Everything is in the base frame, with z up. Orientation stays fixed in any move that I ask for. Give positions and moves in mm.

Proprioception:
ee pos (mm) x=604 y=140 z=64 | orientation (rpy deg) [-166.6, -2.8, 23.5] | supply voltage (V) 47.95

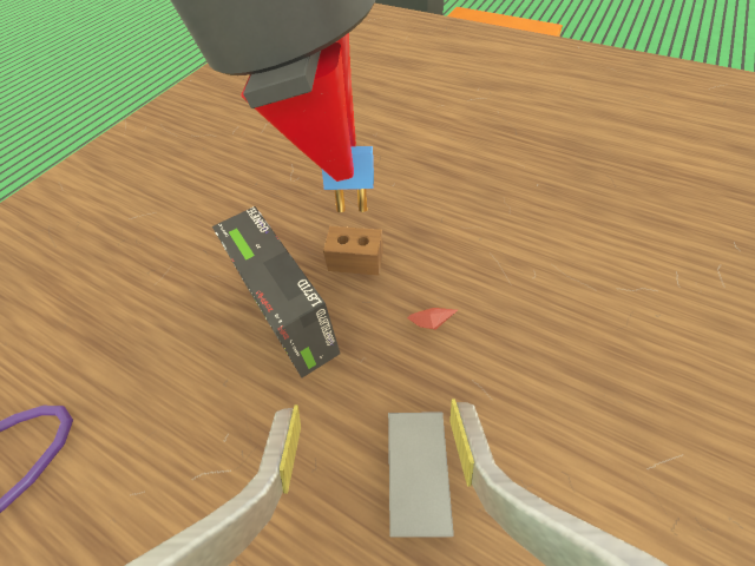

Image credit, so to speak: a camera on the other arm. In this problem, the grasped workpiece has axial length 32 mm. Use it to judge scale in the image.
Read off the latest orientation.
[-166.6, -2.8, 23.5]
